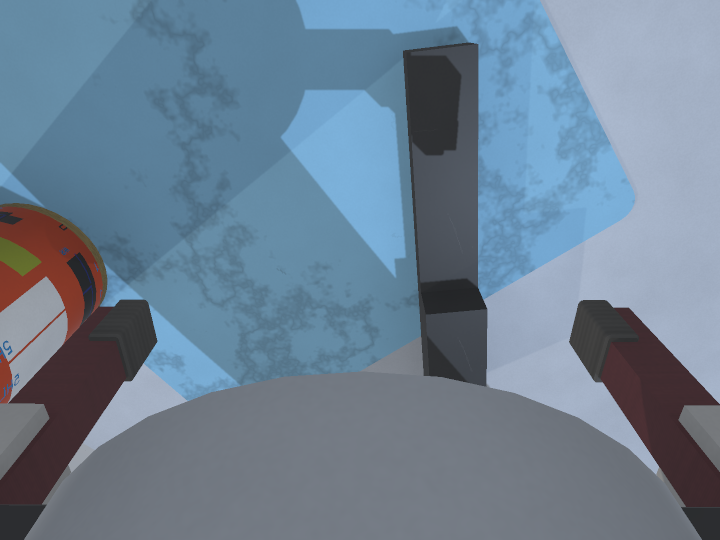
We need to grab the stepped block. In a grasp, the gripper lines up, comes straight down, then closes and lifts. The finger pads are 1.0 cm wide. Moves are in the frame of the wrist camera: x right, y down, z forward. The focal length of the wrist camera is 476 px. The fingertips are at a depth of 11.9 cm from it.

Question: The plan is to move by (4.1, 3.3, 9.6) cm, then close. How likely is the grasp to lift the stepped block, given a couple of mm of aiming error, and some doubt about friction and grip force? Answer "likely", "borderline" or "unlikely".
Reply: borderline

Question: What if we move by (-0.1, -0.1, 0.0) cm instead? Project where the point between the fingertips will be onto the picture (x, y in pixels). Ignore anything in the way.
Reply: (359, 318)

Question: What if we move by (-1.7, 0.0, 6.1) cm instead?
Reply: (317, 302)

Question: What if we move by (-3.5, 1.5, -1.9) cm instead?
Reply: (194, 401)

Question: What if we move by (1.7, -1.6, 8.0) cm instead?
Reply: (401, 262)

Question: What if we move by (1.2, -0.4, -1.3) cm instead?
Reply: (415, 309)

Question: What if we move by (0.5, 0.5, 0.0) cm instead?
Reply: (384, 343)

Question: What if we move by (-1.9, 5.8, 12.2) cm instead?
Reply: (324, 409)

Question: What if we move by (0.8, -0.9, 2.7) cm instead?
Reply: (389, 281)
